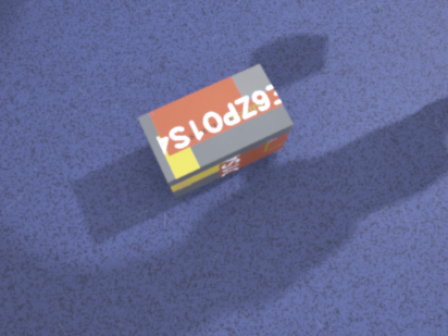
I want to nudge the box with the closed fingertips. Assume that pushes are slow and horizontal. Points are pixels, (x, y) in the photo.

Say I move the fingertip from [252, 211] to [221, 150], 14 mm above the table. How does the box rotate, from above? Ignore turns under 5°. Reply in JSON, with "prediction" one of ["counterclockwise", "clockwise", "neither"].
{"prediction": "neither"}
